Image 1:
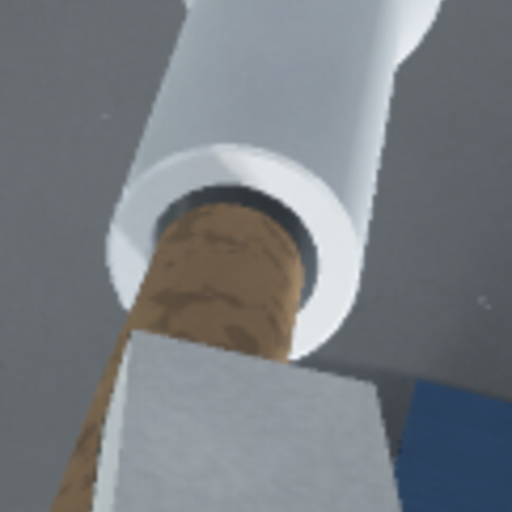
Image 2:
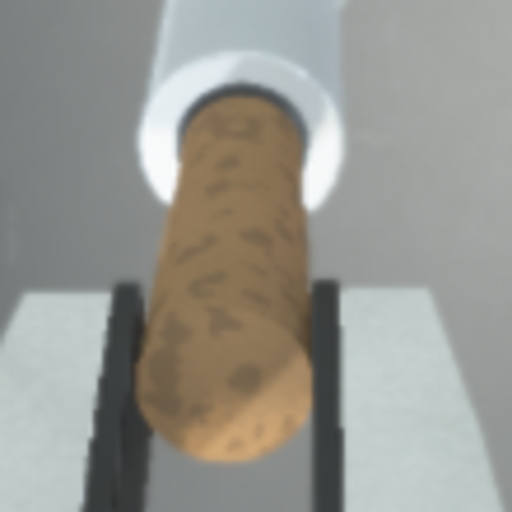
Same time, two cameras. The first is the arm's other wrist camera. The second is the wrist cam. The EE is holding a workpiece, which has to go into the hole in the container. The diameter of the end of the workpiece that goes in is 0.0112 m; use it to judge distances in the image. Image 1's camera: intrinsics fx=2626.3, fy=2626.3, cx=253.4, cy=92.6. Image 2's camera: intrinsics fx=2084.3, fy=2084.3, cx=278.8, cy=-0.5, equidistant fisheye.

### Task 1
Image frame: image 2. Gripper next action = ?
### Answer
It's lined up and straight, so slide it straight in.
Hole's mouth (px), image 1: (232, 262)
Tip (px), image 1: (227, 271)
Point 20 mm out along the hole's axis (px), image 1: (190, 419)
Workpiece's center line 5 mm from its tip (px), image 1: (217, 308)
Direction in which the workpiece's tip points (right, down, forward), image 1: [0.12, -0.41, 0.90]
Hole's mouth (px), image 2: (242, 145)
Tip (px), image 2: (242, 151)
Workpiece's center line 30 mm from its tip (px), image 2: (229, 321)
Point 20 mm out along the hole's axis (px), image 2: (233, 252)
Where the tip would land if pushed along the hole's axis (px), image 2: (243, 144)
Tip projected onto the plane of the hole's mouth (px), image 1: (230, 260)
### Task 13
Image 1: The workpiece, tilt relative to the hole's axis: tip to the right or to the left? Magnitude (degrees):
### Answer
0 degrees
